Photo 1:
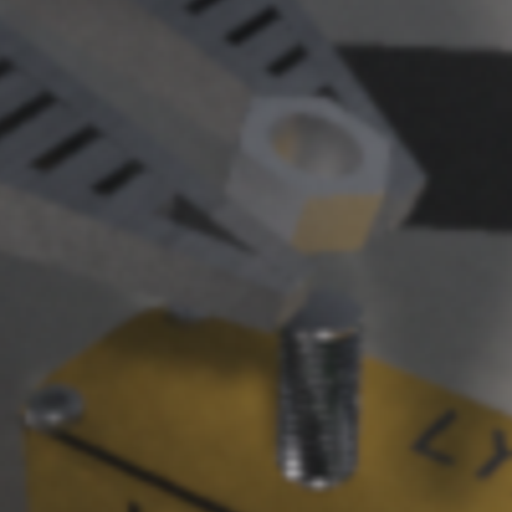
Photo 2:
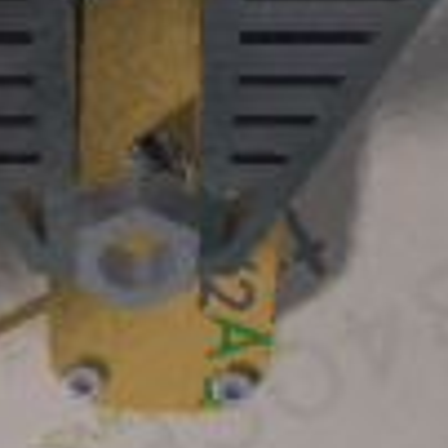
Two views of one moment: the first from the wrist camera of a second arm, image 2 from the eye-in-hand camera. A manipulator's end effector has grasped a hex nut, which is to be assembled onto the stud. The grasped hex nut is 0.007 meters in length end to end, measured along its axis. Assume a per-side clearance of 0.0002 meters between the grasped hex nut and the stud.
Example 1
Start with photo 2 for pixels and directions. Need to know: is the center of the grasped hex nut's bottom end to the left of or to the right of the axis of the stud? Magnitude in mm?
left, 3 mm
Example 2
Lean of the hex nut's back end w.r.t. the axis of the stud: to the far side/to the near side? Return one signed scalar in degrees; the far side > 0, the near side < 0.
18
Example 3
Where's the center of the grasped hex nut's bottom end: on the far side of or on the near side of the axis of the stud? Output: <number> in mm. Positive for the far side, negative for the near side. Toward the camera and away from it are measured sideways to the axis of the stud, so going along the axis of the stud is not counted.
-2
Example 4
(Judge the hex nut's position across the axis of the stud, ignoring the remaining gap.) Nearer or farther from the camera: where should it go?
farther
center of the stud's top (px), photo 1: [322, 310]
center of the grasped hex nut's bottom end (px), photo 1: [293, 204]
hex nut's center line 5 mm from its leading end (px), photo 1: [310, 160]
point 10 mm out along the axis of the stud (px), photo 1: [325, 216]
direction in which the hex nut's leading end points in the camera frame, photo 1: [-0.27, 0.72, 0.64]
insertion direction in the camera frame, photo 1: [0.00, 0.84, 0.54]
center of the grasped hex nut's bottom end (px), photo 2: [135, 222]
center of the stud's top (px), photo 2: [157, 200]
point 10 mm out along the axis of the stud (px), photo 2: [159, 229]
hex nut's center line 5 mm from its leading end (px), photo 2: [136, 250]
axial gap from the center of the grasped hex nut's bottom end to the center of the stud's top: 12 mm
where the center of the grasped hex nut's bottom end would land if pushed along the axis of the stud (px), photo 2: [134, 188]
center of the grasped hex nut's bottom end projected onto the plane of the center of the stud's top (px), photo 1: [291, 319]
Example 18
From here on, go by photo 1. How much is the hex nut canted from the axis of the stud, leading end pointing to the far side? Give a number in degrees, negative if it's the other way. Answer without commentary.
8
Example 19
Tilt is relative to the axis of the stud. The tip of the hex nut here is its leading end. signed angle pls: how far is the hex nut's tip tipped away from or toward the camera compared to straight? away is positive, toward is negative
+8°
